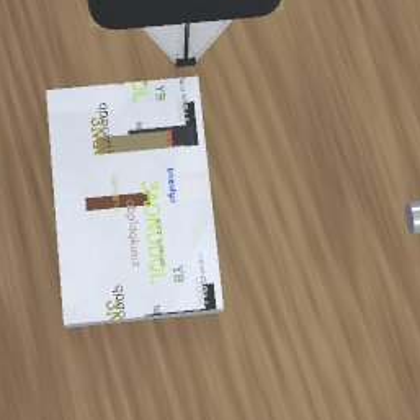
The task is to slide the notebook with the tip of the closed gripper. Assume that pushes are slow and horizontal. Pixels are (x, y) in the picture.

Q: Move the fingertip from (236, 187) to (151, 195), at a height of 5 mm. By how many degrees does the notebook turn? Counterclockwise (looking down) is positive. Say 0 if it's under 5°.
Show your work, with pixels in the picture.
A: In the picture, it goes mostly left.
The center of mass is at (133, 199).
The push's line passes through the center of mass.
Pushing left, through the center of mass, slides it with almost no turn.
Answer: 0
